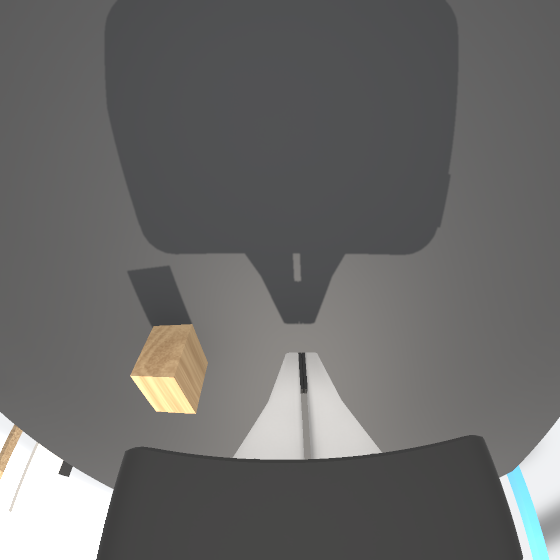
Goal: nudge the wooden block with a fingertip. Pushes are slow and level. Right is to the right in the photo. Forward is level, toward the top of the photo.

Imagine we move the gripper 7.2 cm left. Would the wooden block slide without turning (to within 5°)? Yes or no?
No

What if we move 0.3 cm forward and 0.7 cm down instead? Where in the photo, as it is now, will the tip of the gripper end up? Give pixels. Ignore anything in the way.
(301, 340)
